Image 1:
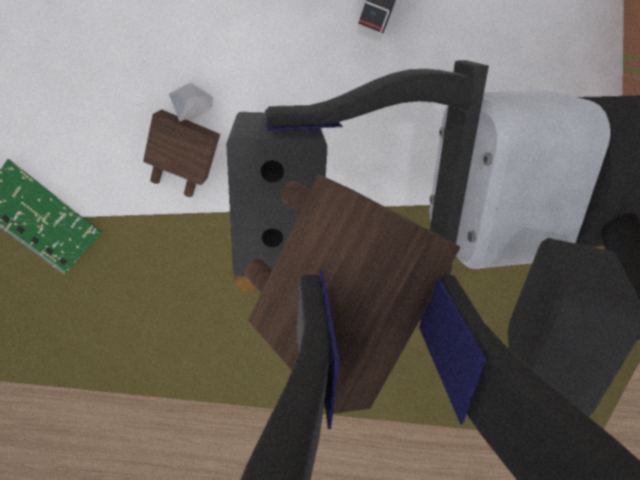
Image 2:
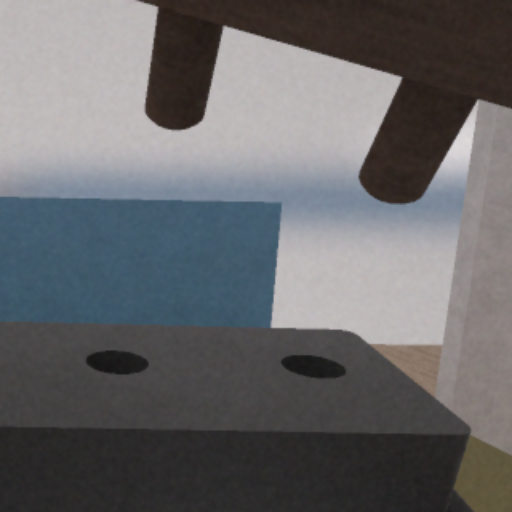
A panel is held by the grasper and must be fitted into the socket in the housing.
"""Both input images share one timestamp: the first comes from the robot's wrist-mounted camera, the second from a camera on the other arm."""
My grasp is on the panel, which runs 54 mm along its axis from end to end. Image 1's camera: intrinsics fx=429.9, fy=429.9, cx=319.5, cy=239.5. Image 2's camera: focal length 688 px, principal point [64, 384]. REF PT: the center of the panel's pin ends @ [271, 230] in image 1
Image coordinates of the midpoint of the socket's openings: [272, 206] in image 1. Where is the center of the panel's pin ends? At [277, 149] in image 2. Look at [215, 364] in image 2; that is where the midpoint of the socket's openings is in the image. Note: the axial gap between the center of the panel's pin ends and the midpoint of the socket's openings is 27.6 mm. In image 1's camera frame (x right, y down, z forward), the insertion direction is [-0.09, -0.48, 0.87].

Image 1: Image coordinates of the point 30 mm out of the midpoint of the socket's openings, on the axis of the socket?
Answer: [271, 245]
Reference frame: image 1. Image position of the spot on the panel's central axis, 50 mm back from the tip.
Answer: [384, 320]
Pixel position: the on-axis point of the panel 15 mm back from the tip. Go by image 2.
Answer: [318, 22]
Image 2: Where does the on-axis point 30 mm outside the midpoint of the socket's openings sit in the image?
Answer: [247, 126]
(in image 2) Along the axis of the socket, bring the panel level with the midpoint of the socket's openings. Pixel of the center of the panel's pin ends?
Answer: [244, 364]
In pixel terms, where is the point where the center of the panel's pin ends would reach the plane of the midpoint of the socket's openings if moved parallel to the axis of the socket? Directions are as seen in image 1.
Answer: [272, 196]
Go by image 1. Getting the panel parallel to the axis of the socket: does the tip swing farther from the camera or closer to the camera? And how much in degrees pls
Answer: Farther, 1°
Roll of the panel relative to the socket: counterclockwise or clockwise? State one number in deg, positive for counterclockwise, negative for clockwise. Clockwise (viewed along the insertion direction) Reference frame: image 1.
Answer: -29
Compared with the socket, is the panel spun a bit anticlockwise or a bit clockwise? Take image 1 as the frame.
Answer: clockwise
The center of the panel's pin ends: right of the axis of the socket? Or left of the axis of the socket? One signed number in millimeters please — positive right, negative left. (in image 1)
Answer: -0.2
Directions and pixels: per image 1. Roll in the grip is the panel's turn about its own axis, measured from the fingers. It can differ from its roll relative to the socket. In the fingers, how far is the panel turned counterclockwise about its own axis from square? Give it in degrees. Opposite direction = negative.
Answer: -29
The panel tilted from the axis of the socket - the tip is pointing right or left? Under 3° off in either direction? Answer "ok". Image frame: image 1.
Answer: Left
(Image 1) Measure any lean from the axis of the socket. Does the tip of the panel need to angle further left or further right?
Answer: Further right
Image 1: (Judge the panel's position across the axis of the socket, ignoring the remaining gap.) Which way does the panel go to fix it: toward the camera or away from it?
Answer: Away from the camera, 3.9 mm.
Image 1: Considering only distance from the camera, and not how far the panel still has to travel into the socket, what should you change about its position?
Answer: Move it farther from the camera
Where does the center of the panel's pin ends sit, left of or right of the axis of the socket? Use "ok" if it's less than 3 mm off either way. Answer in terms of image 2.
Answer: Right
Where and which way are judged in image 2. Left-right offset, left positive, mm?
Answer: -3.7 mm
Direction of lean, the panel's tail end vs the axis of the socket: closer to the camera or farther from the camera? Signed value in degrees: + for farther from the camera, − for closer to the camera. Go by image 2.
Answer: -31
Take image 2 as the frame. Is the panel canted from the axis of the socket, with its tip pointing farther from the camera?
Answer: Yes
